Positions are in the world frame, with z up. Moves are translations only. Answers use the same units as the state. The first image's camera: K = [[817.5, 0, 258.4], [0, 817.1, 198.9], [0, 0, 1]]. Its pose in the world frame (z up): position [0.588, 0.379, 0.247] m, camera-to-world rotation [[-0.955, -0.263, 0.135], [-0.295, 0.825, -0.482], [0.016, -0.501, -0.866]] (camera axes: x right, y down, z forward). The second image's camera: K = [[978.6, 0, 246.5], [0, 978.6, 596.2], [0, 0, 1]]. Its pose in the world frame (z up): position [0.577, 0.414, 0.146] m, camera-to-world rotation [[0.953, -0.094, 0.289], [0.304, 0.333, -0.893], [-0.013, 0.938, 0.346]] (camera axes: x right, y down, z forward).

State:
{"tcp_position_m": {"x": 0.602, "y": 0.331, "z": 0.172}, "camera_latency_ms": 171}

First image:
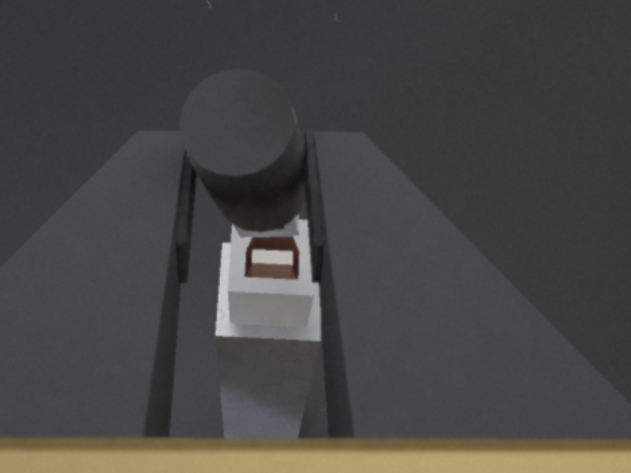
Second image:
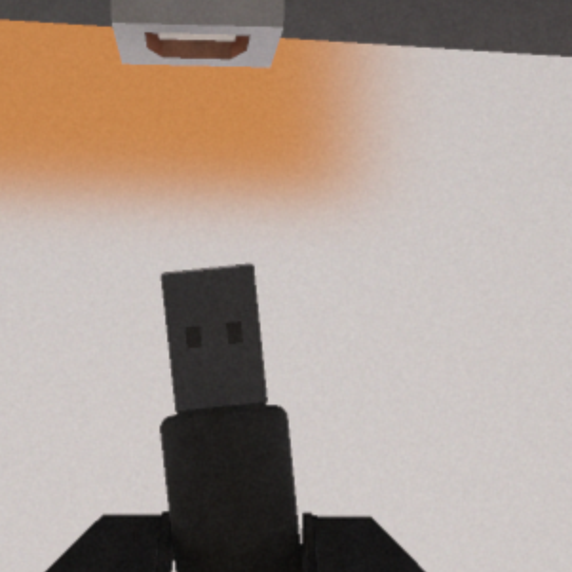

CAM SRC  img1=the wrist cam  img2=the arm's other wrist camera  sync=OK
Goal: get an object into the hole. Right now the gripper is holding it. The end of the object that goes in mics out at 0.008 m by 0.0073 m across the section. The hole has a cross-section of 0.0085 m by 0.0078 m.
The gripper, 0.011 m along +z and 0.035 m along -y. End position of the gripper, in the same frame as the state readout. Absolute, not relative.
{"x": 0.602, "y": 0.296, "z": 0.183}
